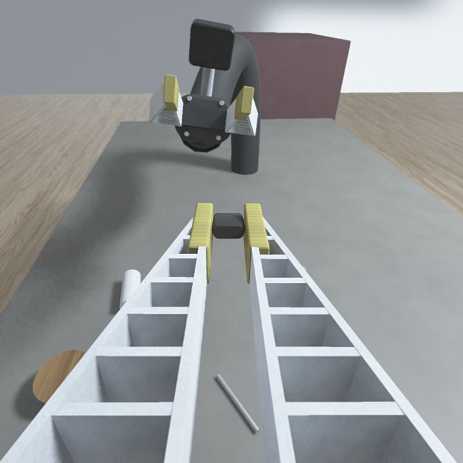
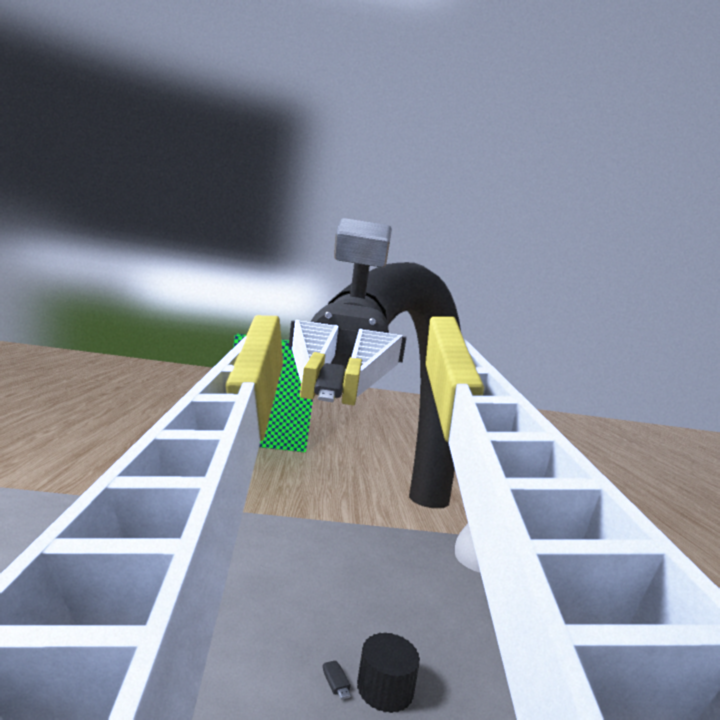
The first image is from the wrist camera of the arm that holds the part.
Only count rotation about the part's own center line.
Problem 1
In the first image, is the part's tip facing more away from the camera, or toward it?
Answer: Away
